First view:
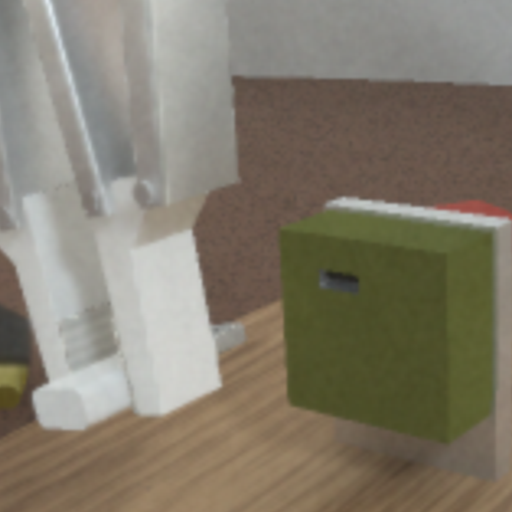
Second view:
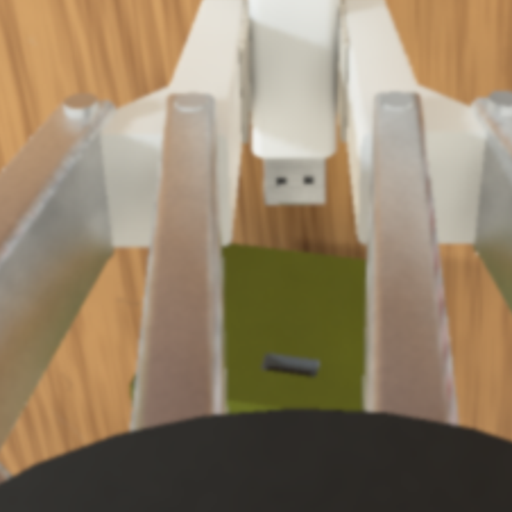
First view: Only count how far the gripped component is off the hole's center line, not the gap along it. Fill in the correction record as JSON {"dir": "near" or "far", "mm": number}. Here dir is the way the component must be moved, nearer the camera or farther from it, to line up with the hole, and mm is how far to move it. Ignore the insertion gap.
{"dir": "near", "mm": 1.2}

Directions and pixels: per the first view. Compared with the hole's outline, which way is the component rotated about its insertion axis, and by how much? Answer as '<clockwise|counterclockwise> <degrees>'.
counterclockwise 12
